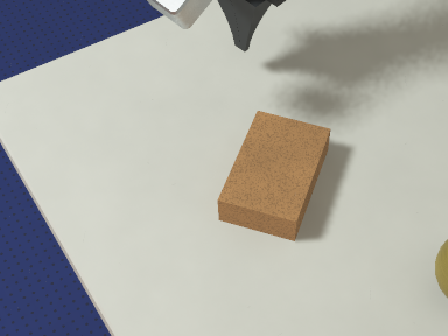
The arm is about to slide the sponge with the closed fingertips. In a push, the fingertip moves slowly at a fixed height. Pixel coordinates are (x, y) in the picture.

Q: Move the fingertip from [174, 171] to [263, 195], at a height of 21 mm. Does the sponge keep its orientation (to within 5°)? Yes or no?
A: No
